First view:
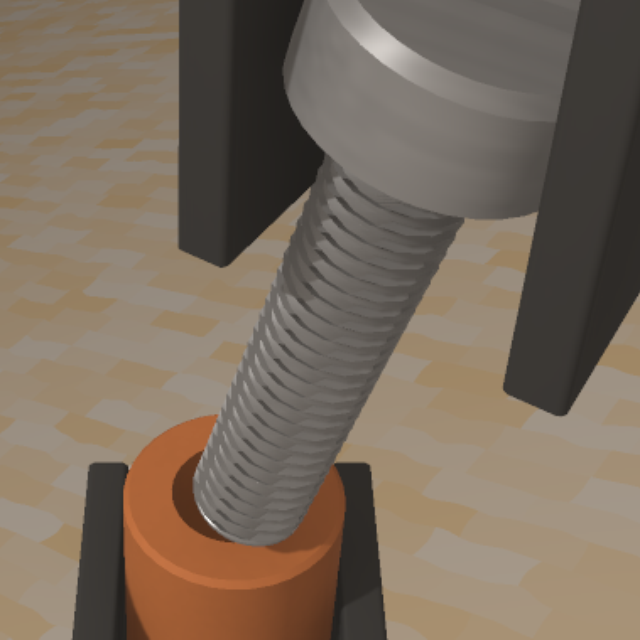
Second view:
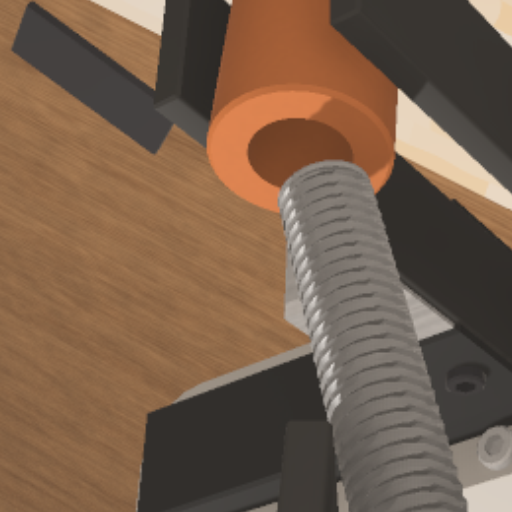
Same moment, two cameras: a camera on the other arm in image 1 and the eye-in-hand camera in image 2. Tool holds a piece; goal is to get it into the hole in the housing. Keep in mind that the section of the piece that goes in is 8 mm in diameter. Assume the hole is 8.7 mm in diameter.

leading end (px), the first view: [248, 495]
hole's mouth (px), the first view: [234, 491]
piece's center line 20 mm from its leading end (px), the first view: [337, 306]
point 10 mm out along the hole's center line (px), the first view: [238, 387]
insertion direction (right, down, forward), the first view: [-0.03, 0.83, 0.56]
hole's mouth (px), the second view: [300, 155]
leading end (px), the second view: [324, 192]
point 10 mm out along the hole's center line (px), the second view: [289, 249]
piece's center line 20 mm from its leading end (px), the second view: [376, 390]
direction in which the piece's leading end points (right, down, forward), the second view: [-0.25, -0.66, 0.71]
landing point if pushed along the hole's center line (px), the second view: [326, 169]
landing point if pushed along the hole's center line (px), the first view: [247, 520]

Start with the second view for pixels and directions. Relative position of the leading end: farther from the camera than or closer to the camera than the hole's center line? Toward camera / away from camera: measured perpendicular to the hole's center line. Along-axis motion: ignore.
farther

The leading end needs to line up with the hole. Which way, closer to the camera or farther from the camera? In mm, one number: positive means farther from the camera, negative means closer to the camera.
-1.3

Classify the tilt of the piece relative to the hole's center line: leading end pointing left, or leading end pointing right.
left

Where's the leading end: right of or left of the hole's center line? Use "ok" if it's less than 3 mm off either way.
ok

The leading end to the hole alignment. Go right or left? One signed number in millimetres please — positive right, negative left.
-2.3

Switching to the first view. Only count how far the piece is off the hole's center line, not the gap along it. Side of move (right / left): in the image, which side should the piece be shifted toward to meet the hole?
Left

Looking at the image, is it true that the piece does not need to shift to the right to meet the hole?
Yes
